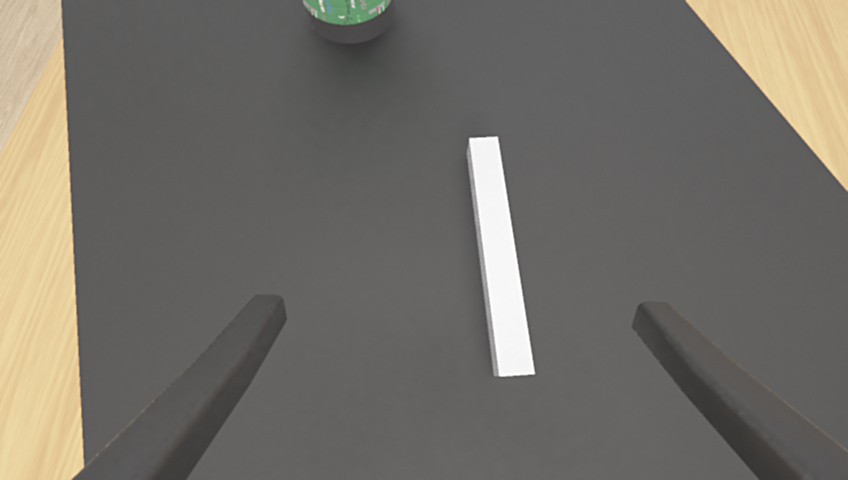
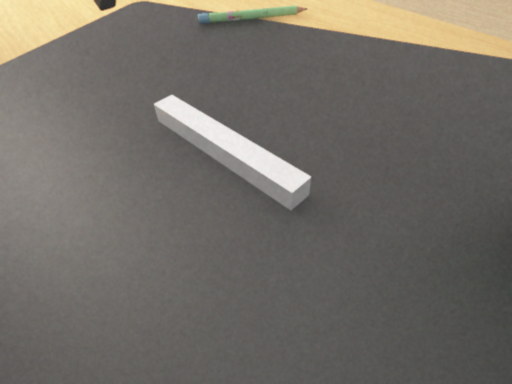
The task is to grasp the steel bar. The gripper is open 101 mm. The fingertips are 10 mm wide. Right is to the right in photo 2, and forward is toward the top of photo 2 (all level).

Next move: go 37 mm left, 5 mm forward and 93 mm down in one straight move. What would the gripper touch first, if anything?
The table
